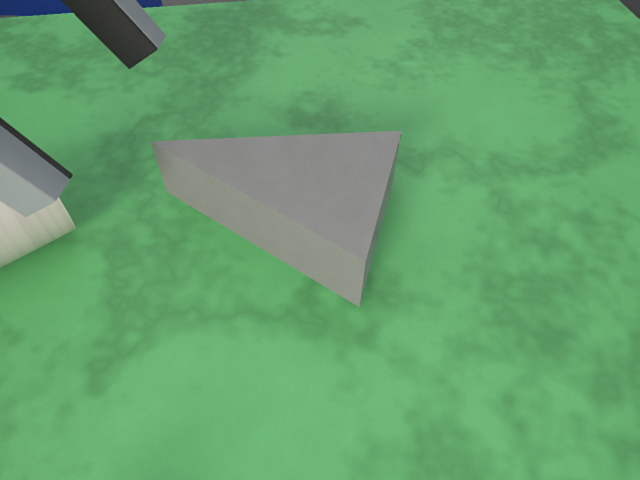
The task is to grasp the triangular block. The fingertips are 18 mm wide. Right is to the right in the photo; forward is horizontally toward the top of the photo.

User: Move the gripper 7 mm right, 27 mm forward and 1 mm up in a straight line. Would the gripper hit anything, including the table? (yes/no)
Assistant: no
